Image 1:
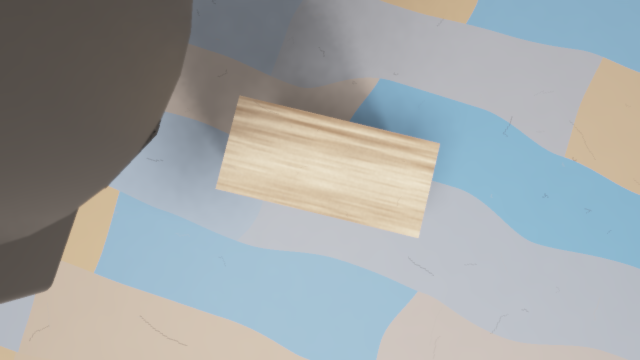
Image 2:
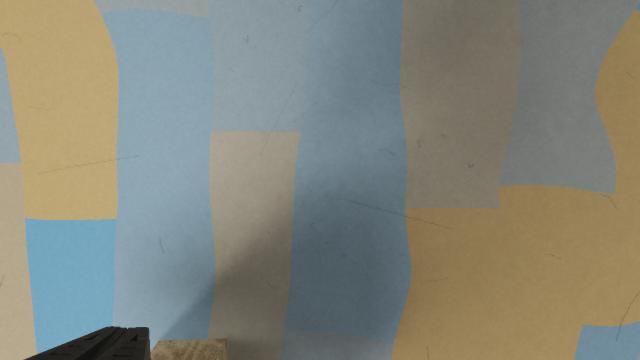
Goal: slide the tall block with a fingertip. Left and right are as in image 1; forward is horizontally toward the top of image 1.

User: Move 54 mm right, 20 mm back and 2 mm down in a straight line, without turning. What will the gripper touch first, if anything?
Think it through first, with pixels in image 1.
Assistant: Path of the gripper's tip: (141, 112) to (315, 177)
Height above the table: 52 mm to 50 mm
After 22 mm, a finger hits the tall block at (238, 110).
Answer: The tall block
